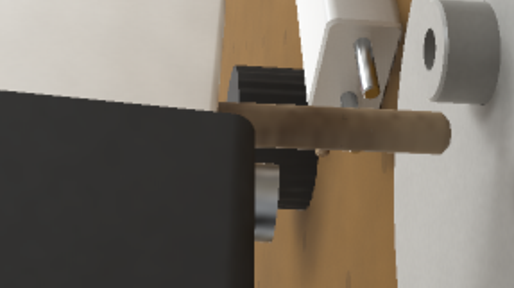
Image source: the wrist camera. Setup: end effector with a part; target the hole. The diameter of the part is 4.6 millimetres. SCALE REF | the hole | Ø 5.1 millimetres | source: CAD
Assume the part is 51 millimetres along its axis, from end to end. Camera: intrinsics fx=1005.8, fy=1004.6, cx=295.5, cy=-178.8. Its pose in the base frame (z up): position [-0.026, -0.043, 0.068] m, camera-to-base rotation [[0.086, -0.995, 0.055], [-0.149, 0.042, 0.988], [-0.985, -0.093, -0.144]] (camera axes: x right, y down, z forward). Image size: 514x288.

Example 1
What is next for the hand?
Shift the part 9.3 mm toward the top of the picture and 8.0 mm further from the camera. Then push it straight in.
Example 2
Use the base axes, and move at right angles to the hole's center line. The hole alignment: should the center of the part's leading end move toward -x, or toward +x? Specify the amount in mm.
7.5 mm +x
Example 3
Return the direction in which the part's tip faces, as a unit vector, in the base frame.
[0.01, -0.01, -1.00]
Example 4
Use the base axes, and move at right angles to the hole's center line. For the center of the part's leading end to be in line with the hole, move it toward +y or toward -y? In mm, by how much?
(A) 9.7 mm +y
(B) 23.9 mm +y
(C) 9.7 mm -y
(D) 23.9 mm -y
A
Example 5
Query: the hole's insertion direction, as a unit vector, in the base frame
[0.00, 0.00, -1.00]
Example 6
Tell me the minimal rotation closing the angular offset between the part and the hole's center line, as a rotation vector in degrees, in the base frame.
[1, 1, 0]
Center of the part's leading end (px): (447, 133)
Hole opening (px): (429, 49)
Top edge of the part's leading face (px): (447, 119)
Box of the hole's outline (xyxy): [423, 28, 435, 70]
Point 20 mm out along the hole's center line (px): (266, 39)
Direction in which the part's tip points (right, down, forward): [0.99, 0.08, 0.13]
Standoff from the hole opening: 0.2 mm
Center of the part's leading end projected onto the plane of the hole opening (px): (448, 133)
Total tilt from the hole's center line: 1 degree
